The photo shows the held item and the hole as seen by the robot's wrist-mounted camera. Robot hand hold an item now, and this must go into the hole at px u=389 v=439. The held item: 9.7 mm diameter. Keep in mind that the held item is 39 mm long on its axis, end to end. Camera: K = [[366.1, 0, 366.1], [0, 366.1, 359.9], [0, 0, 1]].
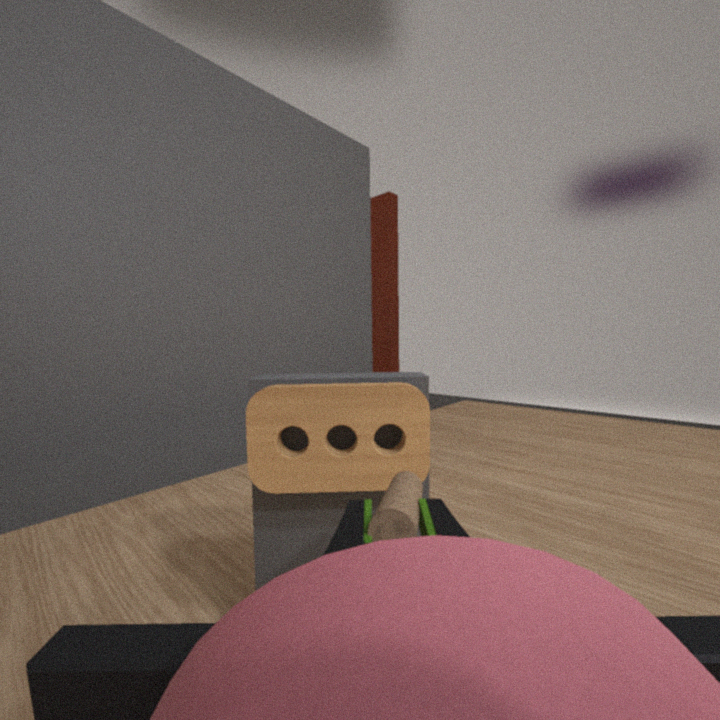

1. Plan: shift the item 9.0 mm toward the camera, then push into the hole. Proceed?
Not yet. Swing the item's tail end 8° right and 13° away from the camera, pivoting on its tip. Then make that move, and slide it straight in.
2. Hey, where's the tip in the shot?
(406, 487)
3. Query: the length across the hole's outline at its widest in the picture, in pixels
32 px
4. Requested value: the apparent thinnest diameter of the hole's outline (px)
31 px
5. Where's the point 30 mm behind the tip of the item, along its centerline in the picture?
(396, 519)
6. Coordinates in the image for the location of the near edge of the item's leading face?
(401, 471)
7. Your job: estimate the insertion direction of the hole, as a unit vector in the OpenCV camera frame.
[-0.03, -0.07, 1.00]
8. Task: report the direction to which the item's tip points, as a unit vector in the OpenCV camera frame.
[0.18, 0.10, 0.98]
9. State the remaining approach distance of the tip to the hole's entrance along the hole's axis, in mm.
21.8 mm
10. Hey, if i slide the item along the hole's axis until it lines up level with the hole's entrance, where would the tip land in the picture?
(398, 462)
